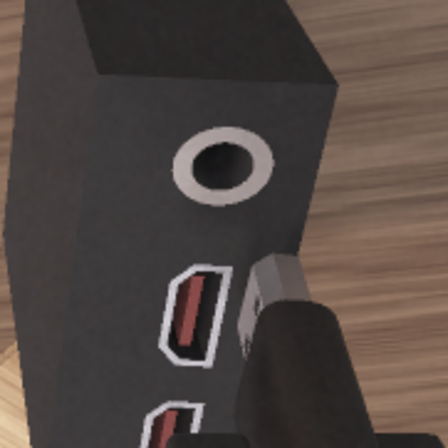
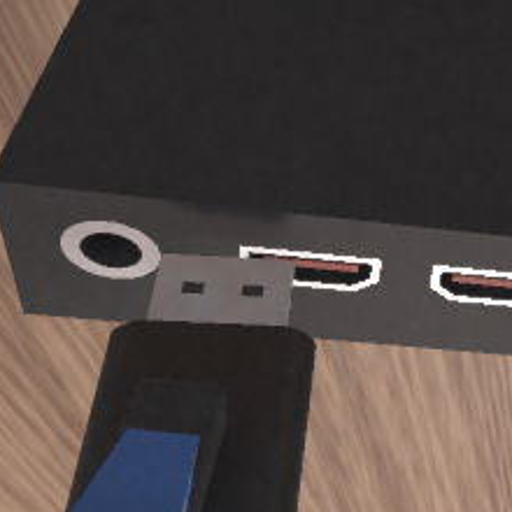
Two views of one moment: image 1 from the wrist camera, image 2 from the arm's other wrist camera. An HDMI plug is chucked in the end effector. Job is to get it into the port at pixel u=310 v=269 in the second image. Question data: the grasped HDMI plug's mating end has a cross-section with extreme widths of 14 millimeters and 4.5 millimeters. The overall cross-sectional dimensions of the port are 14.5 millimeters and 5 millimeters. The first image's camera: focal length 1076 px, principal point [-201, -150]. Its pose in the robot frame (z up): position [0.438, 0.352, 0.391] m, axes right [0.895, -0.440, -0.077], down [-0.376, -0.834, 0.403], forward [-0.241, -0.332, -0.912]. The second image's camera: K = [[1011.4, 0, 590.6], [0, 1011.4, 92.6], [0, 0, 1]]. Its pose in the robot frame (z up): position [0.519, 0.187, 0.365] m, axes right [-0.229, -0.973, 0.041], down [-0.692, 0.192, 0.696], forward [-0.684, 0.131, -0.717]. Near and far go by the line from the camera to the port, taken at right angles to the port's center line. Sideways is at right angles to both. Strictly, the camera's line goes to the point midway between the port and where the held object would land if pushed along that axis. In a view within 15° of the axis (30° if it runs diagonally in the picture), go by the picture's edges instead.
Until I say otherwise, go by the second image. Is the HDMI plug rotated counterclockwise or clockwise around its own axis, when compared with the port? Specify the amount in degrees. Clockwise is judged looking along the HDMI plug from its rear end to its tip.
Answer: 0°

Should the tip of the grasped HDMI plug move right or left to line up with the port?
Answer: Right

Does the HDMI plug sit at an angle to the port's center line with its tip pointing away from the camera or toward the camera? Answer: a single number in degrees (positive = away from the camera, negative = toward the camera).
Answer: -5

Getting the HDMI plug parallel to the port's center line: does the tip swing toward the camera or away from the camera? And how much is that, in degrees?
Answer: Away, 5°

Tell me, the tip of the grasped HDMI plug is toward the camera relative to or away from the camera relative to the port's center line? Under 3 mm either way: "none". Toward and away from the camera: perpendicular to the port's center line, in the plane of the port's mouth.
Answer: Toward

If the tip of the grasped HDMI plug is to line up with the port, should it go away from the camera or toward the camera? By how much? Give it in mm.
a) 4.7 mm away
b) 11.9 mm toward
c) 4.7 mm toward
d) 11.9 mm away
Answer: a
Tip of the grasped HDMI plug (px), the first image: [264, 296]
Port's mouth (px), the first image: [193, 316]
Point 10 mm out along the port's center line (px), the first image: [215, 386]
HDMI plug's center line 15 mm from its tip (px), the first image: [295, 415]
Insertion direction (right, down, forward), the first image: [0.08, -0.40, 0.91]
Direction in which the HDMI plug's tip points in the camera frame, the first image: [0.17, -0.44, 0.88]
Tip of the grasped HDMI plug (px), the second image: [230, 265]
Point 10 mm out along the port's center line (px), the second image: [296, 341]
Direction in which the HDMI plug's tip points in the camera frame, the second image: [-0.07, -0.77, 0.64]
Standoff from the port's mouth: 4.5 mm
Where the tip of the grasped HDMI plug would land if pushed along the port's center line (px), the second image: [238, 233]
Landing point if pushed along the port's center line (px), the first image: [252, 266]
